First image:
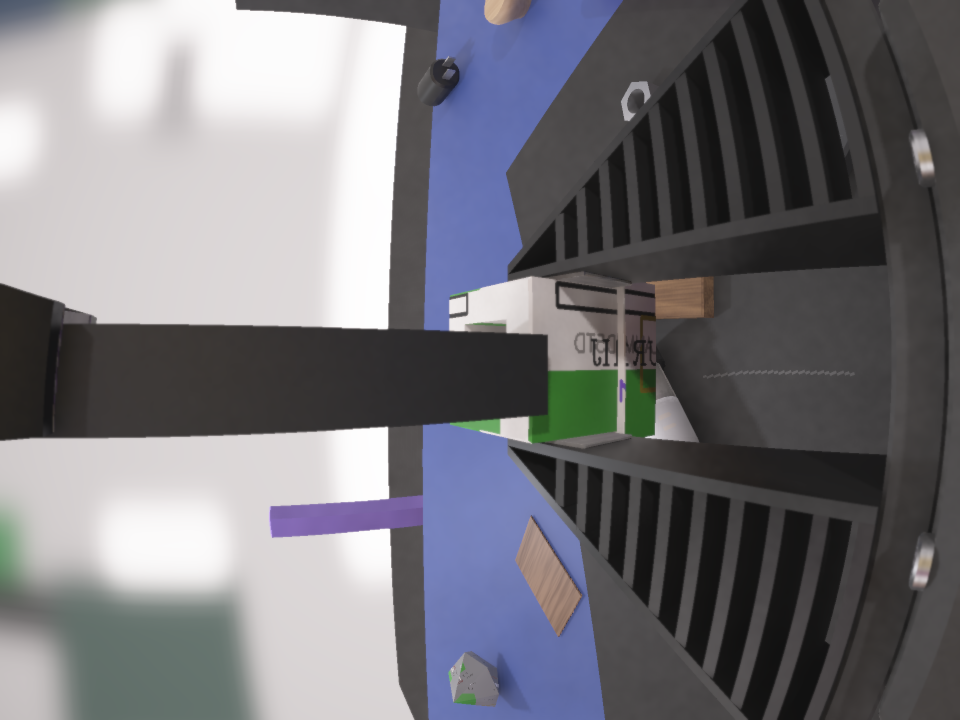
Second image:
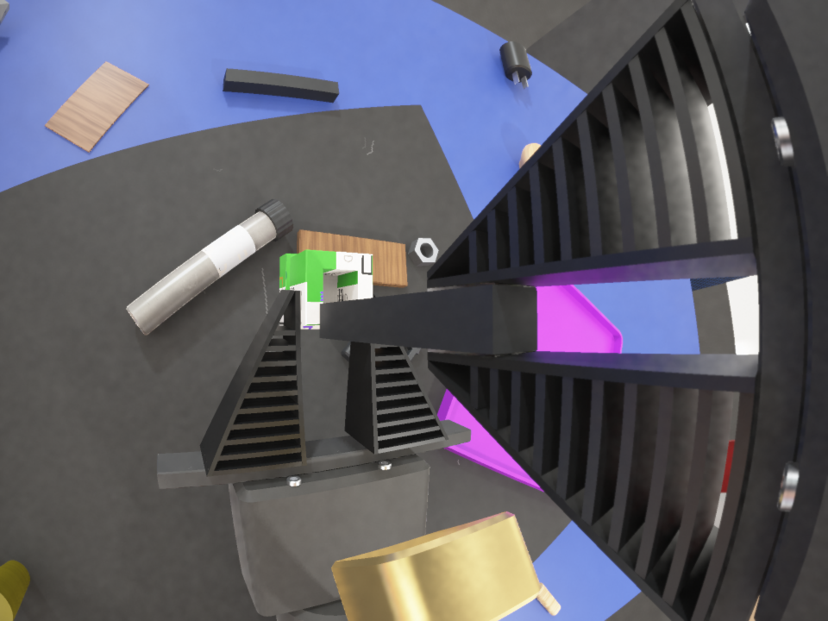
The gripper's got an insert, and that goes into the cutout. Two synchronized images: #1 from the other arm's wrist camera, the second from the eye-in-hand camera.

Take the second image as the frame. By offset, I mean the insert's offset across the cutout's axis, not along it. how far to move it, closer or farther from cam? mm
farther, 3.0 mm
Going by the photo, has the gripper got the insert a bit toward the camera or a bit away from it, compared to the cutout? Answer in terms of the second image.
A bit toward the camera, 3.0 mm.
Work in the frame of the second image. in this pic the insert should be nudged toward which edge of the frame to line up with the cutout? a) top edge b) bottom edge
a
